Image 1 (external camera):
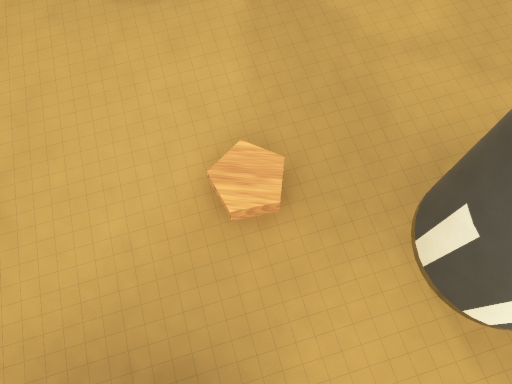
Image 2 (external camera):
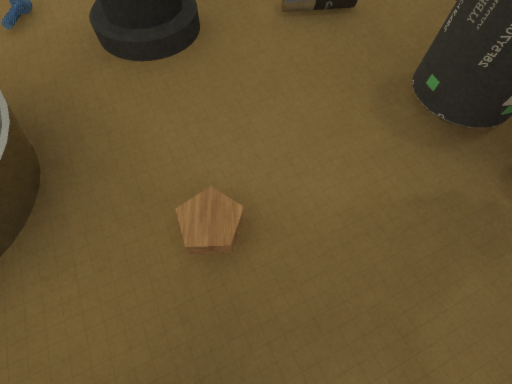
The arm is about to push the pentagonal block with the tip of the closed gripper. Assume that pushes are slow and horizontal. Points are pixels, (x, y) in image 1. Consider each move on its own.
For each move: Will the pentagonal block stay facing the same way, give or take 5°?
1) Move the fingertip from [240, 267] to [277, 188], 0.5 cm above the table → No
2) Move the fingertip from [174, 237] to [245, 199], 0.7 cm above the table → No
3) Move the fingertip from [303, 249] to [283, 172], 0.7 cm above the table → No
